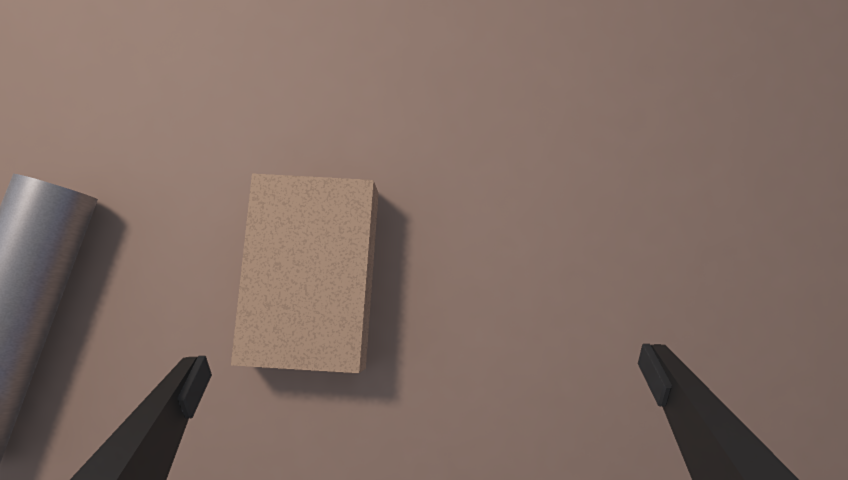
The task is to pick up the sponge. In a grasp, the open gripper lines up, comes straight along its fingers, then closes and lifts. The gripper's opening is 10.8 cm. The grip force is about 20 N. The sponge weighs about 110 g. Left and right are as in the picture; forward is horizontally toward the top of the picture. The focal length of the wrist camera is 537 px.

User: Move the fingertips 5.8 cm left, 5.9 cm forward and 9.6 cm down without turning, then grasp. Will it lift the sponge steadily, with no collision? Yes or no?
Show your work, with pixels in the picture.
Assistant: Open fingertips: (175, 213) and (417, 206)
Their height above the table: 4.6 cm
Way in: clear.
Between the pads: nothing. They close 2.3 cm short of it.
Answer: No
